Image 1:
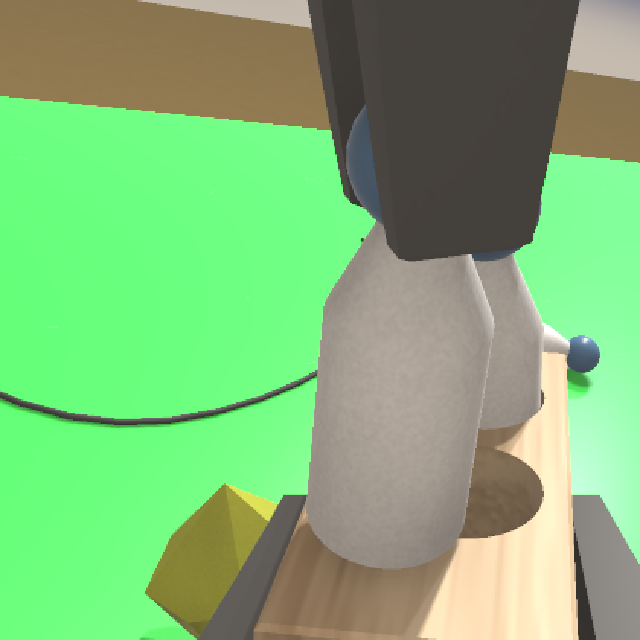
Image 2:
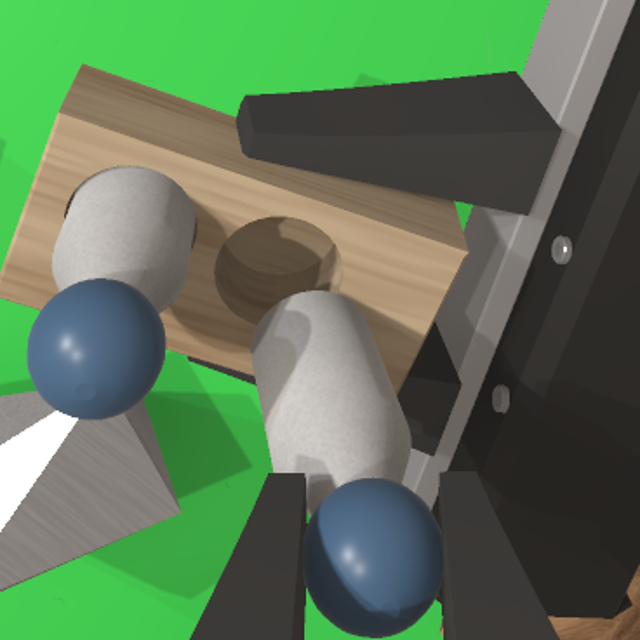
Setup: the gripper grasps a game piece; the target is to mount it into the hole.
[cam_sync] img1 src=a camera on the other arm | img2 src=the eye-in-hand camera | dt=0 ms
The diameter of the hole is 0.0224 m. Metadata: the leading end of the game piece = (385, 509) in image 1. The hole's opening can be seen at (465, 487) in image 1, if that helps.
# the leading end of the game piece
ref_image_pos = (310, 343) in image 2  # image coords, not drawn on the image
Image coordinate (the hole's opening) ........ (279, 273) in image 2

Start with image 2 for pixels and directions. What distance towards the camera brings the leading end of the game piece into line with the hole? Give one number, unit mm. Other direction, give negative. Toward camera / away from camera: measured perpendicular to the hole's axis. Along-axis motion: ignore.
12.8

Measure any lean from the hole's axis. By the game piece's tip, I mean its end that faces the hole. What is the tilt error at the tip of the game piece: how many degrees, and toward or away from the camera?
4° away from the camera

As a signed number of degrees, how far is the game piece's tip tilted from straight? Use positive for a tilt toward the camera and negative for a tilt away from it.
-4°

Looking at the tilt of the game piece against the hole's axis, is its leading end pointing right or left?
Left

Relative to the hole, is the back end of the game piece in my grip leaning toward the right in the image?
Yes
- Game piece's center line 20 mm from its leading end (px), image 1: (401, 382)
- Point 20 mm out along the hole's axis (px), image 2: (277, 343)
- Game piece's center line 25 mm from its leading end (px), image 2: (336, 432)
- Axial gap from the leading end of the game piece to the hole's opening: 2.4 mm
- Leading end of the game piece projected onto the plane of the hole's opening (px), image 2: (310, 335)
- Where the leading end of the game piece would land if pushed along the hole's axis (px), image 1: (385, 525)
